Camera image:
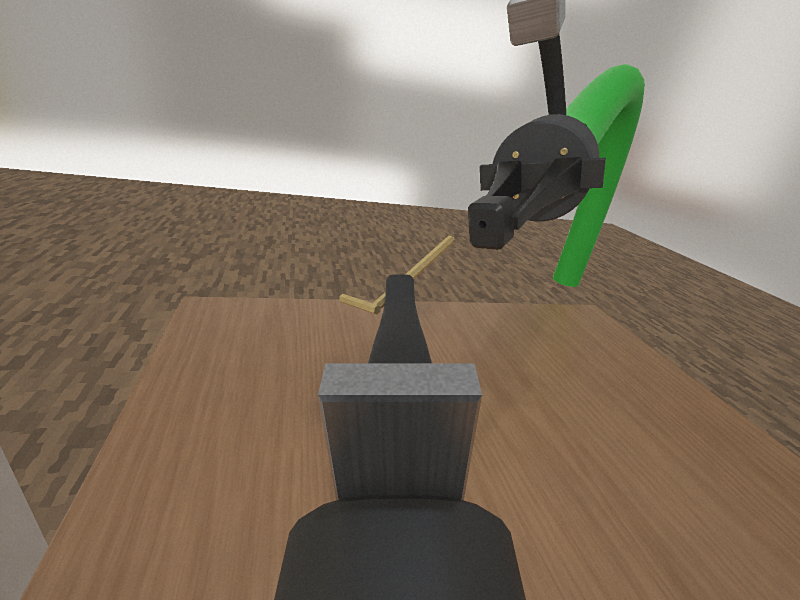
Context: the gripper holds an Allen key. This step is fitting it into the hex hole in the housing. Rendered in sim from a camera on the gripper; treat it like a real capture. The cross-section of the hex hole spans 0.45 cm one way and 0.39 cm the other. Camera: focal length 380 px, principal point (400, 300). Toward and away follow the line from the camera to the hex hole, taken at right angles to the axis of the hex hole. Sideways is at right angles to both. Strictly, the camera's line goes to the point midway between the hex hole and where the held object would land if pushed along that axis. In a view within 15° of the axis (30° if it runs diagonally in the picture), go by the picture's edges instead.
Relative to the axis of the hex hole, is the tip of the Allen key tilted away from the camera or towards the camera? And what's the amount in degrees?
Towards, 11 deg
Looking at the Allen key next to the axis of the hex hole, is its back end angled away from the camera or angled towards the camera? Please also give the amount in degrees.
Away, 11 deg
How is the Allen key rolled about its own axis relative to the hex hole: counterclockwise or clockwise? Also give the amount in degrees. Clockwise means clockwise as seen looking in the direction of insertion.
Can't tell exactly from this view: probably between 22 deg clockwise and 12 deg counterclockwise. A closer look or another angle would help.
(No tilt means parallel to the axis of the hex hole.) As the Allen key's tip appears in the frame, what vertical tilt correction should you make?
Tip tilted down
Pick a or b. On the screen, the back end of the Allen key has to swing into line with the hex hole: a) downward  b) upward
b
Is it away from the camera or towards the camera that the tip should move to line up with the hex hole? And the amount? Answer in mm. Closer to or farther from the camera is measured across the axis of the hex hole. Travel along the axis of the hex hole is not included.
Towards, 3 mm
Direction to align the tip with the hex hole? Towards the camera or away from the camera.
Towards
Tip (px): (451, 238)
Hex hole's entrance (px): (482, 224)
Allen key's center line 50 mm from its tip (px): (383, 300)
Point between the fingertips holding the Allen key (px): (399, 290)
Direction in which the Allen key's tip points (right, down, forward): [0.62, -0.58, 0.52]
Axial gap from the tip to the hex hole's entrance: 25 mm
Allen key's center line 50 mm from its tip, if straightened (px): (388, 283)
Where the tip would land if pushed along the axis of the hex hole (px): (474, 222)
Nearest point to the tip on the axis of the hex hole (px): (459, 241)
